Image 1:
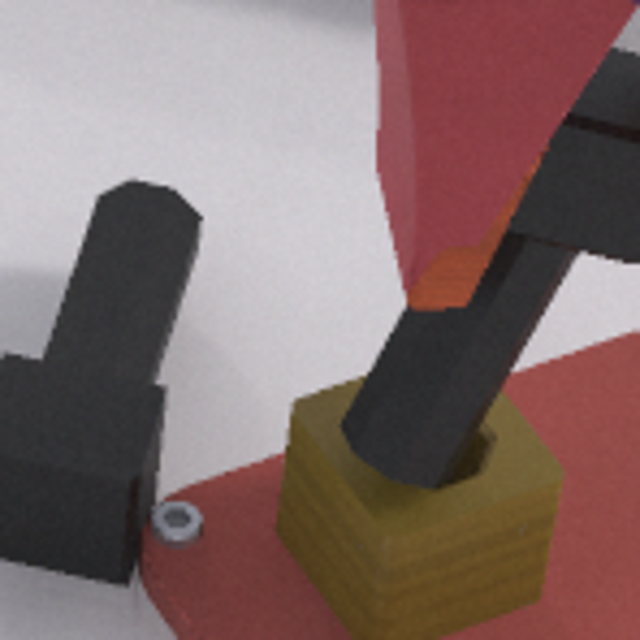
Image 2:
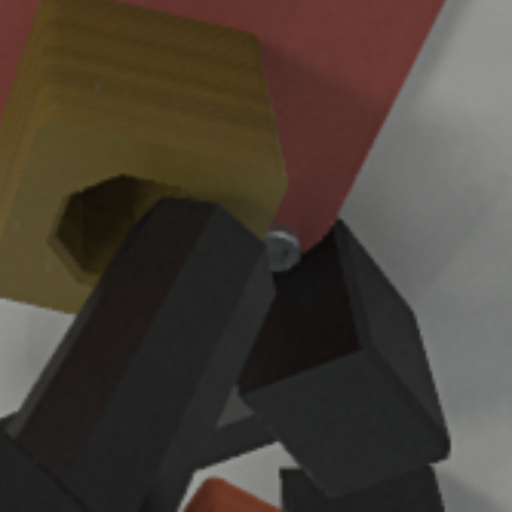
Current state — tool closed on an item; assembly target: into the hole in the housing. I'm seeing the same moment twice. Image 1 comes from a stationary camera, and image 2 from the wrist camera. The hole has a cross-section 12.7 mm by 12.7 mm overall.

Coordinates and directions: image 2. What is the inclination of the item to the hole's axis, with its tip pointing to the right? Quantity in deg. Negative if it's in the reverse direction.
+24
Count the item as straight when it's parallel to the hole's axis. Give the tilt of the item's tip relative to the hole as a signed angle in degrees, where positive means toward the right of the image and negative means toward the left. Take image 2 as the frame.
+24°
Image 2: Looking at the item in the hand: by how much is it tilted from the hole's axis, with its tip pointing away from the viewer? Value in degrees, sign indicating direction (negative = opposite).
+7
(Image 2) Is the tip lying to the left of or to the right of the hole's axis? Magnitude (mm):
6.2 mm right
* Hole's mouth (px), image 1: (427, 439)
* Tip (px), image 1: (395, 450)
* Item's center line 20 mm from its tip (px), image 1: (478, 303)
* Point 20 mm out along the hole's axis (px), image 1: (448, 309)
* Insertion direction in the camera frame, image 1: [-0.05, 0.67, 0.74]
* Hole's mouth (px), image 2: (130, 237)
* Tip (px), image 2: (202, 258)
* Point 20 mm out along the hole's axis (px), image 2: (141, 430)
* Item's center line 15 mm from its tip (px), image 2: (139, 377)
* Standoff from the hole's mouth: 2.9 mm
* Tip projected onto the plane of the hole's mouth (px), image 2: (199, 233)
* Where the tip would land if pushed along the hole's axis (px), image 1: (392, 469)
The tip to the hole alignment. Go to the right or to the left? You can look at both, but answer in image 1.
Right
